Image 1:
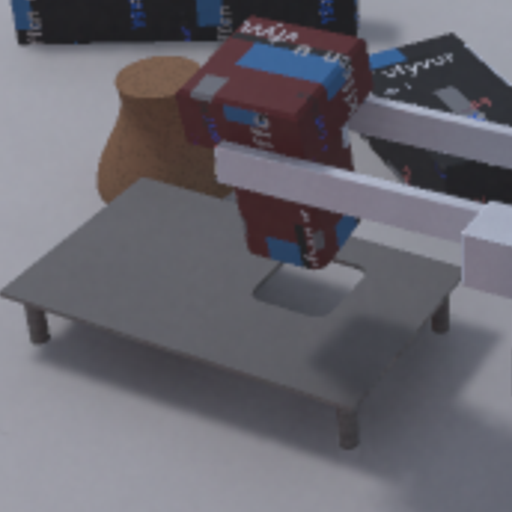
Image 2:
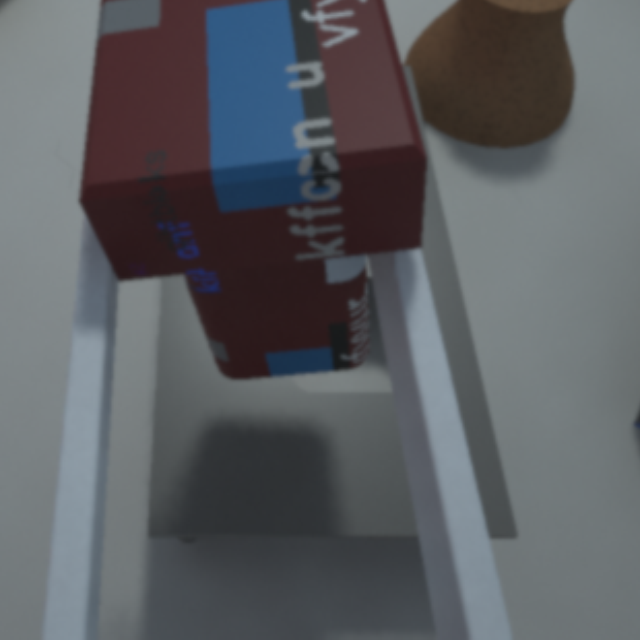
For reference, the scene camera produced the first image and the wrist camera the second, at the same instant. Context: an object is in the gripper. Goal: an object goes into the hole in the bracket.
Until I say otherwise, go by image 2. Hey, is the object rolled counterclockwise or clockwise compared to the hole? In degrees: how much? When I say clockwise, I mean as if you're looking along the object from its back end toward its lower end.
2° counterclockwise

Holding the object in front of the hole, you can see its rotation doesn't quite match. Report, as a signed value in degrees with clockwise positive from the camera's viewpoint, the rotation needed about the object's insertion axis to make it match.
+2 degrees

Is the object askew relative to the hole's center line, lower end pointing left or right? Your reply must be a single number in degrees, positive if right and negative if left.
+8

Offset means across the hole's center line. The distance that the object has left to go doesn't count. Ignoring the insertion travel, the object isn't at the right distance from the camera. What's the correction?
Move it farther from the camera.

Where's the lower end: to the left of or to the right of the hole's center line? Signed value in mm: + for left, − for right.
+11.0
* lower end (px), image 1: x=305, y=231
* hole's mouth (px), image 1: x=309, y=282
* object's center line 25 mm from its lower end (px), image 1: x=290, y=153
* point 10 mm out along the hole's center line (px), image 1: x=306, y=251
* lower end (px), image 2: x=286, y=305
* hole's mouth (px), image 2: x=350, y=331
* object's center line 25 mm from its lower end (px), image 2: x=268, y=207
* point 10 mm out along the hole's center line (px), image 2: x=357, y=305
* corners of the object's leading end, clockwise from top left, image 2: x=212, y=251, x=350, y=235, x=373, y=367, x=215, y=382
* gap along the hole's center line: 28.5 mm
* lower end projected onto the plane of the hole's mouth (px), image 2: x=278, y=384
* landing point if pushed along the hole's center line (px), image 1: x=313, y=324

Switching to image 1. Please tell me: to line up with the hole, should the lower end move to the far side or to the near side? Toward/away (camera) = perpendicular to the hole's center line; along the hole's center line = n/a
far side

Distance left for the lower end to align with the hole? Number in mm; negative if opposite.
+0.2
